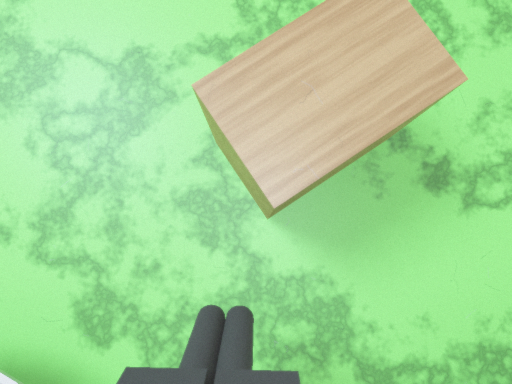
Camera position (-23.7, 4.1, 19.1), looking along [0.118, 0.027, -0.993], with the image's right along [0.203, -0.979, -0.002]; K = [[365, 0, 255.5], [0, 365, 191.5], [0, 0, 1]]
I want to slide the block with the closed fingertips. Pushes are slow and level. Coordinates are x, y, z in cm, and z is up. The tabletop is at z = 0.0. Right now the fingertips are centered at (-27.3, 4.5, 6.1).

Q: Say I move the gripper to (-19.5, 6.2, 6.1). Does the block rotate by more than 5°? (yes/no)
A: yes

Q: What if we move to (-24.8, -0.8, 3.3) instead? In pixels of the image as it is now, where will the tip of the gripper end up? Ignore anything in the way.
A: (366, 285)

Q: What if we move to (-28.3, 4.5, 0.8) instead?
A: (230, 327)

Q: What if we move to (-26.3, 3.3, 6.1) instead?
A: (265, 313)

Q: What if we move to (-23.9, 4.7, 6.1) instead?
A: (240, 237)

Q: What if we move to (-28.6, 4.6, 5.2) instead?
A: (216, 365)

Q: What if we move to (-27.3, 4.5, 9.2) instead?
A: (215, 369)
